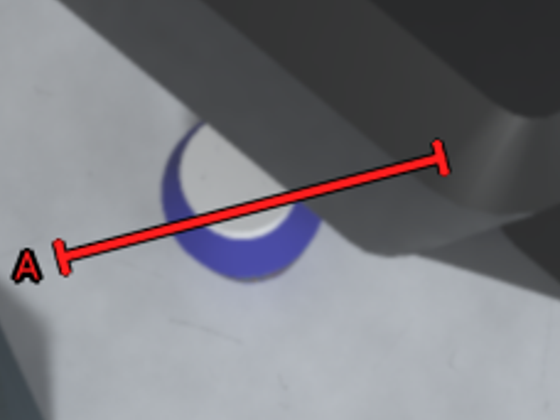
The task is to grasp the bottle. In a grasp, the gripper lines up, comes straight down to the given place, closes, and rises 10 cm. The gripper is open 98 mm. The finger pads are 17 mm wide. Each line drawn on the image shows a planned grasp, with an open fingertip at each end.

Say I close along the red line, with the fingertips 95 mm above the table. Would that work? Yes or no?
Yes
